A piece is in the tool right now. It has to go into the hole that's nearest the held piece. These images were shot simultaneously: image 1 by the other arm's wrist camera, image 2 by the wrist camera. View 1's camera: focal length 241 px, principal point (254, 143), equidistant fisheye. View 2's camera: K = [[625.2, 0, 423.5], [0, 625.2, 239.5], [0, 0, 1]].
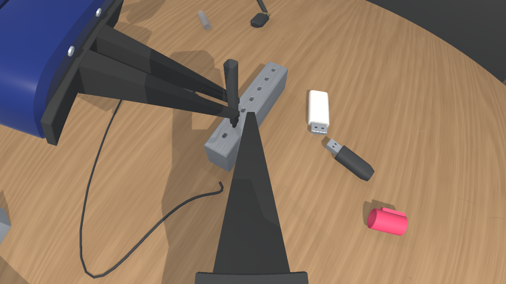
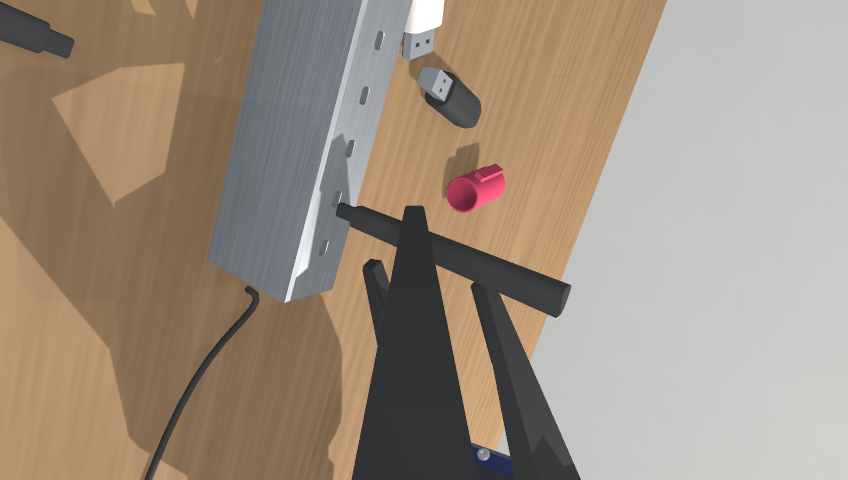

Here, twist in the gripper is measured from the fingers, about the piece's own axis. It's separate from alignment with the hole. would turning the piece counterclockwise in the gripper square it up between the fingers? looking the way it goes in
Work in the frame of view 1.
yes
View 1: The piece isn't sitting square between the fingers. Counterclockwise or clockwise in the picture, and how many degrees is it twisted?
Clockwise, 30°
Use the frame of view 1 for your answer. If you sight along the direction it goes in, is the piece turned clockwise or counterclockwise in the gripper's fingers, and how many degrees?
Clockwise, 30 degrees
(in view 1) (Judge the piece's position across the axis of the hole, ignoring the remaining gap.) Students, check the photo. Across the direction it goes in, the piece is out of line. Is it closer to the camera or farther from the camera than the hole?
Closer
